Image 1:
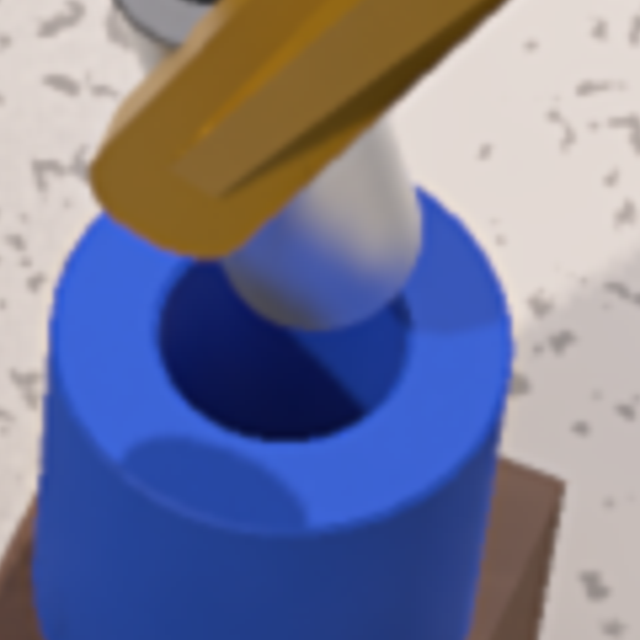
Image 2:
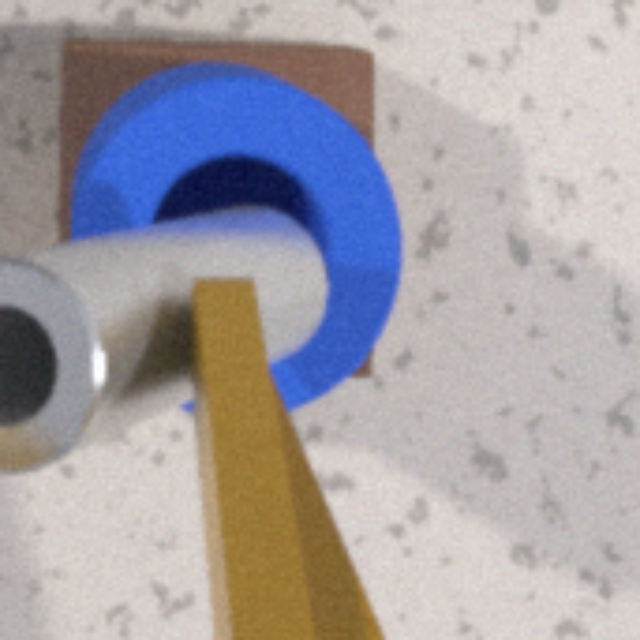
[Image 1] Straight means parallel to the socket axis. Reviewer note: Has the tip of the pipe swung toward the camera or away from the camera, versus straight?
The tip has swung 18° away from the camera.
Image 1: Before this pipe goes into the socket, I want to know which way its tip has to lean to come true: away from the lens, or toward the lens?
Toward the lens
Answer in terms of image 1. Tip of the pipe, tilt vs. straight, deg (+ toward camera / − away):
-18°
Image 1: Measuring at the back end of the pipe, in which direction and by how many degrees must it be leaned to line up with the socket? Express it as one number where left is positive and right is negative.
-8°
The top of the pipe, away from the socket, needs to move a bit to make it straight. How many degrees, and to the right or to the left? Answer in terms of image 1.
8° to the right
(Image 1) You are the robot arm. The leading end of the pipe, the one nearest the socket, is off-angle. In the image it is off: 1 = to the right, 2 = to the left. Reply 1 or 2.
1
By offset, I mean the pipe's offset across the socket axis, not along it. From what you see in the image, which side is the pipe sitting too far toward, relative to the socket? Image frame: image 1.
The right
